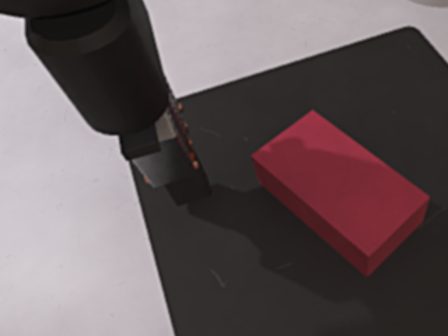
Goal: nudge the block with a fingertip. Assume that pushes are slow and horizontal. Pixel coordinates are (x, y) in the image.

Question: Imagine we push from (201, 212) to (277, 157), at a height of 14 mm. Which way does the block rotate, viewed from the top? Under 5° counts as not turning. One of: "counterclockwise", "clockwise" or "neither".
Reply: clockwise
